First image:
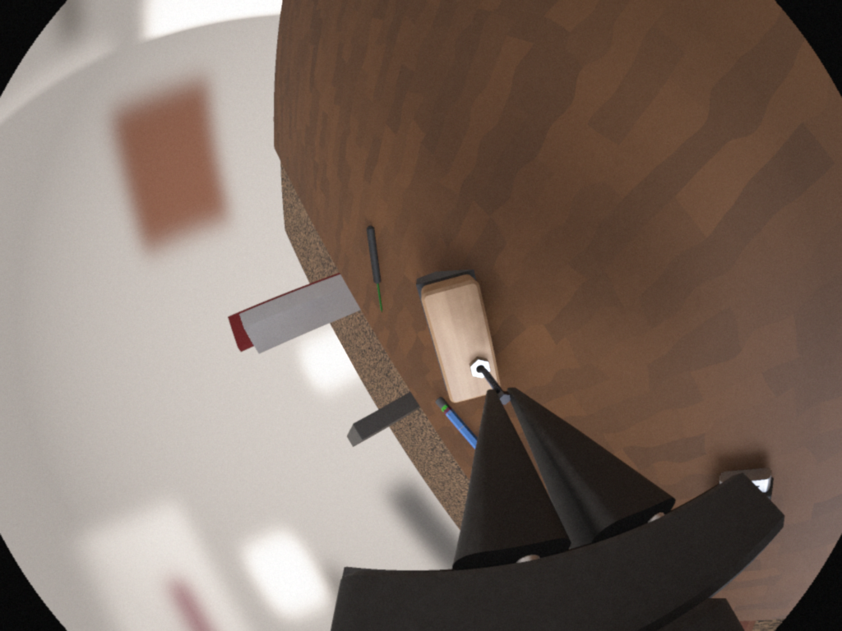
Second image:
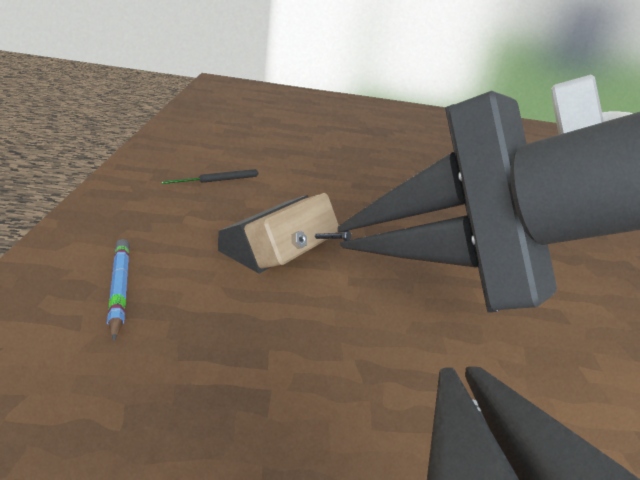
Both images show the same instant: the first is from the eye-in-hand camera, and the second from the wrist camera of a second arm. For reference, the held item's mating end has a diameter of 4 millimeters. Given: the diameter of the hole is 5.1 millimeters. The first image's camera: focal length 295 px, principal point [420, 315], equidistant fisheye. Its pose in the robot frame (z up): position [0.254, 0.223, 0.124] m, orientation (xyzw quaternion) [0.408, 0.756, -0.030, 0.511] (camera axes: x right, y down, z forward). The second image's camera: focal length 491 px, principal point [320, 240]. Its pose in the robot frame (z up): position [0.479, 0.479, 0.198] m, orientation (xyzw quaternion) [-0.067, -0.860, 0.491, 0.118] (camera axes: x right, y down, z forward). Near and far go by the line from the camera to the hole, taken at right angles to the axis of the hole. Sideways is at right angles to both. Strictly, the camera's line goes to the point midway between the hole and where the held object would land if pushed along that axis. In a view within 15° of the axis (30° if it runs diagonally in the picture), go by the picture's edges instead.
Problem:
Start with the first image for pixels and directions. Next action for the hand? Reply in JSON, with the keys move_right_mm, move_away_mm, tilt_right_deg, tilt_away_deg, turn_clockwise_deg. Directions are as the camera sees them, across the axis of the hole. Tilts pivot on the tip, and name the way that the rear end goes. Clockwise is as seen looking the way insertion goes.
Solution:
{"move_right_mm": -1.6, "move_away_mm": 3.7, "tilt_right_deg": -7, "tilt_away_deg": -6, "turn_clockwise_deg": 0}
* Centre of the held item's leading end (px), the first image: [484, 370]
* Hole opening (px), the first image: [480, 369]
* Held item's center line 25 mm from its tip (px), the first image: [501, 394]
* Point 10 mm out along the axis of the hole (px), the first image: [483, 376]
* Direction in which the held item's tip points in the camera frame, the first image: [-0.15, -0.31, 0.94]
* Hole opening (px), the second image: [301, 239]
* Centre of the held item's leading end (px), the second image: [316, 236]
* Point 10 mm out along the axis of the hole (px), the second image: [312, 236]
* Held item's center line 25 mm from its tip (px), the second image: [343, 235]
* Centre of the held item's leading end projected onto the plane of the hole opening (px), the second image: [305, 238]
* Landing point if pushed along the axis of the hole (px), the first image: [480, 363]
